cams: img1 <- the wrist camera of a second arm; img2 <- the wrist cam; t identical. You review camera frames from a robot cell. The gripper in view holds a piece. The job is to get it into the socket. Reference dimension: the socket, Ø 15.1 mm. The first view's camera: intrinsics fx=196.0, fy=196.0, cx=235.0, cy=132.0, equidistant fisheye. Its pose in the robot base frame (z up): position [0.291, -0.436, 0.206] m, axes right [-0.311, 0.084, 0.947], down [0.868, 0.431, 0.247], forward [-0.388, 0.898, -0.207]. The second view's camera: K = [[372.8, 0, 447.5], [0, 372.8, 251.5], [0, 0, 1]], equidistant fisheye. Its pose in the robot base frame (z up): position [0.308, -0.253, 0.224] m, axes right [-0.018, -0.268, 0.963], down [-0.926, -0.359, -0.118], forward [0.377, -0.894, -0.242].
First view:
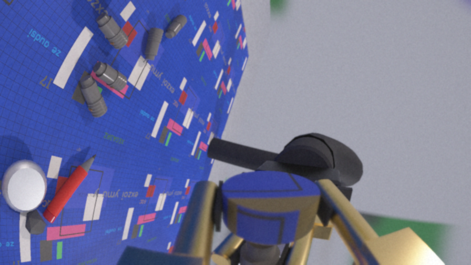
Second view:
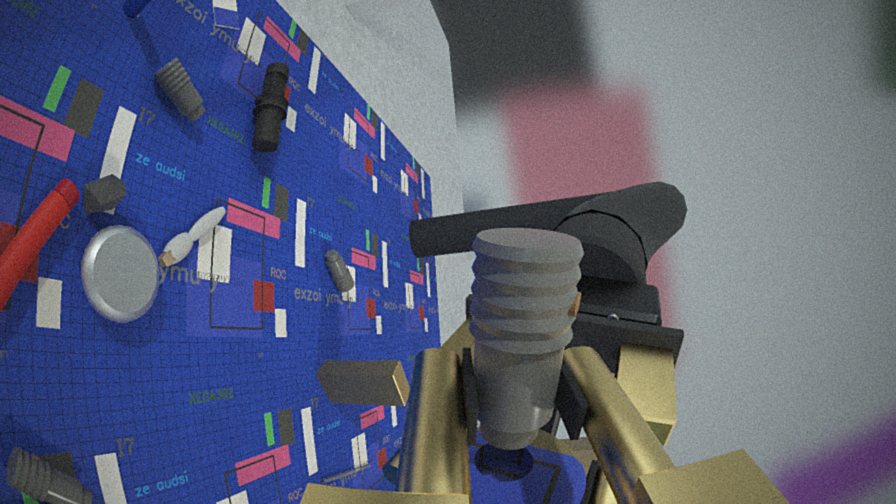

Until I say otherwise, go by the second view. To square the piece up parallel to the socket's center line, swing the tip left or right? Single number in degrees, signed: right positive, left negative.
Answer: 0
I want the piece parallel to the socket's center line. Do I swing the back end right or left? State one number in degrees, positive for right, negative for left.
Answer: 0
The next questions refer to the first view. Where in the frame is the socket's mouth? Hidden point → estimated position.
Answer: (263, 221)
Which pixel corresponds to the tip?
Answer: (261, 239)
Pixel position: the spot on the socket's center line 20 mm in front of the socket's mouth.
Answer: (260, 254)
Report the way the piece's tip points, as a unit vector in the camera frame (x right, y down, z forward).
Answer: [0.02, -0.99, -0.15]
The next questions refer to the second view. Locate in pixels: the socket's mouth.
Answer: (503, 460)
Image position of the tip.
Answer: (508, 431)
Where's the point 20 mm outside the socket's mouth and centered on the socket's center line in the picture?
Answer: (512, 398)
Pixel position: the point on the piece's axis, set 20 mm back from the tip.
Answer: (517, 360)
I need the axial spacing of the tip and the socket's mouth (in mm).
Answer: 10
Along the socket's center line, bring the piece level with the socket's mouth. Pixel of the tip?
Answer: (503, 460)
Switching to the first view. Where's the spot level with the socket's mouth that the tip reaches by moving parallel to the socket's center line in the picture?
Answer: (263, 221)
